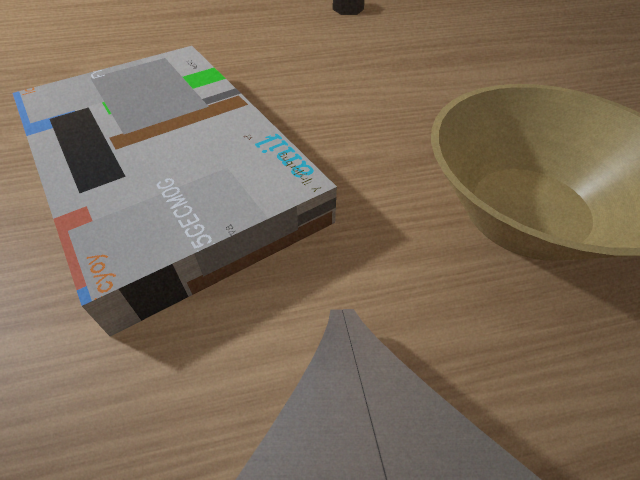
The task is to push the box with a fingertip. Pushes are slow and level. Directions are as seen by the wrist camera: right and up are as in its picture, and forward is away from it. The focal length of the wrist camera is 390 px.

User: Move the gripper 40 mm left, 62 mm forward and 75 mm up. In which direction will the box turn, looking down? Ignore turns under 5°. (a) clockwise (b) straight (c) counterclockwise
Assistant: c

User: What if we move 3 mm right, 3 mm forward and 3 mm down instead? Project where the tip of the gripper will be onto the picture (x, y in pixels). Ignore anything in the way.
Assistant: [348, 328]
